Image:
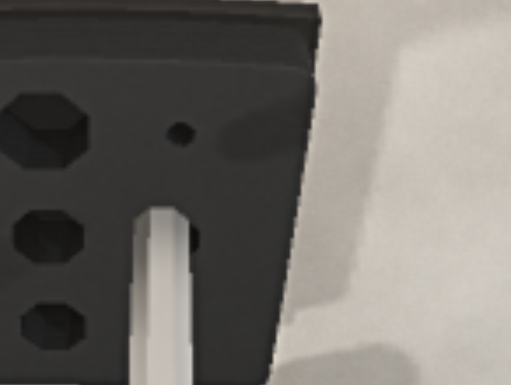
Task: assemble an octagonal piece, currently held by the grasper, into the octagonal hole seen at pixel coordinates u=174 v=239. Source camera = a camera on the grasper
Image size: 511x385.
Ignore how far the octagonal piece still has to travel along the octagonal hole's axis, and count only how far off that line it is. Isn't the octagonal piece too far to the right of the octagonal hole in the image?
No
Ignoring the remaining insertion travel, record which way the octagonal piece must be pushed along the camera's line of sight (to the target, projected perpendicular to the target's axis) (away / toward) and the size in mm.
Away, 18 mm
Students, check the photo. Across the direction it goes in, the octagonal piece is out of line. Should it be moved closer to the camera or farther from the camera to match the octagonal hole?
Farther
